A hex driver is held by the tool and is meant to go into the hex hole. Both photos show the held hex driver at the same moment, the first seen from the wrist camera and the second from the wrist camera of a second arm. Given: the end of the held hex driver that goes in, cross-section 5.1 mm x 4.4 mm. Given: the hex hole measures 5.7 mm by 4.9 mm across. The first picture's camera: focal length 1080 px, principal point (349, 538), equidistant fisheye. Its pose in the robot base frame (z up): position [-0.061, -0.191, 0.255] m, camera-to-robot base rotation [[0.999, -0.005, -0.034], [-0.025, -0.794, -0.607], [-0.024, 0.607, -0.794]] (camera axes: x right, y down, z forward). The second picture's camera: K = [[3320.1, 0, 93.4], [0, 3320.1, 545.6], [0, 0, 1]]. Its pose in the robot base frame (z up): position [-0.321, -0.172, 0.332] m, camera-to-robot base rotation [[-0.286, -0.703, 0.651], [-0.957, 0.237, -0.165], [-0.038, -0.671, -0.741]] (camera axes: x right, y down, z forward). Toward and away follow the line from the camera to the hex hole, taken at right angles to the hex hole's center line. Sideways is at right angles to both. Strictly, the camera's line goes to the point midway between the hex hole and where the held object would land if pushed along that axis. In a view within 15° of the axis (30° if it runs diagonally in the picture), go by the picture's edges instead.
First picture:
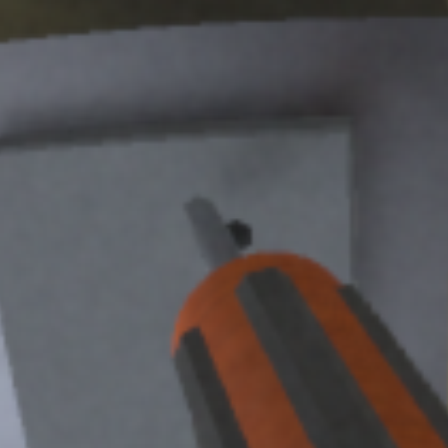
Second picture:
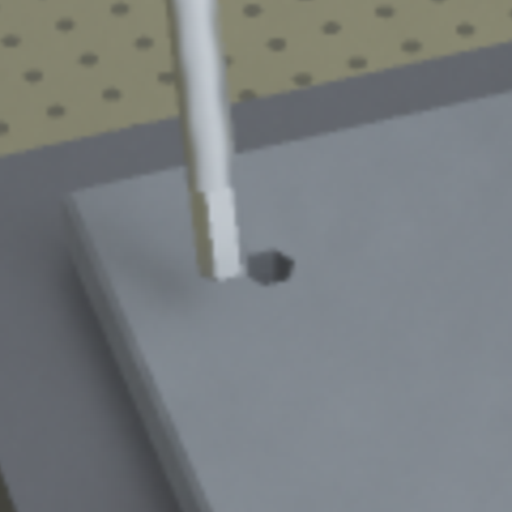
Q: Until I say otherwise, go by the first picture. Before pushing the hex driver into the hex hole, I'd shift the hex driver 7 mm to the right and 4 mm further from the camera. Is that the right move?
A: Not yet. Tilt the hex driver's tail end 17° to the left and 7° further from the camera, pivoting on its tip. Then make that move, and slide it straight in.
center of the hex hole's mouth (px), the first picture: (236, 236)
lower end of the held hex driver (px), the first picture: (198, 210)
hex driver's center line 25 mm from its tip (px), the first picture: (230, 272)
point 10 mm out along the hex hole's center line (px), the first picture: (228, 260)
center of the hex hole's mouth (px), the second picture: (268, 267)
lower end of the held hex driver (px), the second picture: (222, 271)
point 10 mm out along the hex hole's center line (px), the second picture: (269, 194)
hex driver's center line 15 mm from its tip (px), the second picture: (207, 134)
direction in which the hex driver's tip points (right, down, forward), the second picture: [0.12, 0.86, 0.50]
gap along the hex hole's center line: 5 mm
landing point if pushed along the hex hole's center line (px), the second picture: (223, 311)
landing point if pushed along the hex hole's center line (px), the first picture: (203, 198)
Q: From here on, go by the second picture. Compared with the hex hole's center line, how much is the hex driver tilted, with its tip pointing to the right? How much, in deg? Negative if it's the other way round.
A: 5
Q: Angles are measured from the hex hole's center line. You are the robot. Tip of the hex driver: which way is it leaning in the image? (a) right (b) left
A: a
